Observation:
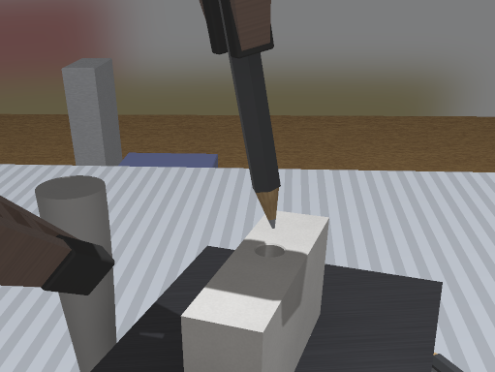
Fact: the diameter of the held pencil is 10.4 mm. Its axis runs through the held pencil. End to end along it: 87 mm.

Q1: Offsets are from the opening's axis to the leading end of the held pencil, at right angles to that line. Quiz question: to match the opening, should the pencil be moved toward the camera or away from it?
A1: Toward it
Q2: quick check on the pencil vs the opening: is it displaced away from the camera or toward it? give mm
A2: away from the camera, 3 mm
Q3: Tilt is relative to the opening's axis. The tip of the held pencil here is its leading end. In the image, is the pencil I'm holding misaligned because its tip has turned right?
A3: Yes
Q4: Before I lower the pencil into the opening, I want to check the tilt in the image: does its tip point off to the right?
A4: Yes
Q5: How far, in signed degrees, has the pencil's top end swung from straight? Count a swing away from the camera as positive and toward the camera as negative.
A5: -2°
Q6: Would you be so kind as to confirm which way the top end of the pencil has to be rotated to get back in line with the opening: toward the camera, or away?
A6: Away
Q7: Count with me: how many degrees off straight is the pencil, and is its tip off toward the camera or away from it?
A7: 2 degrees, away from the camera.
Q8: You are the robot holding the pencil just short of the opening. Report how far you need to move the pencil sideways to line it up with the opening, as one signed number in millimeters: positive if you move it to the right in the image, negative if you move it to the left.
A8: -1 mm
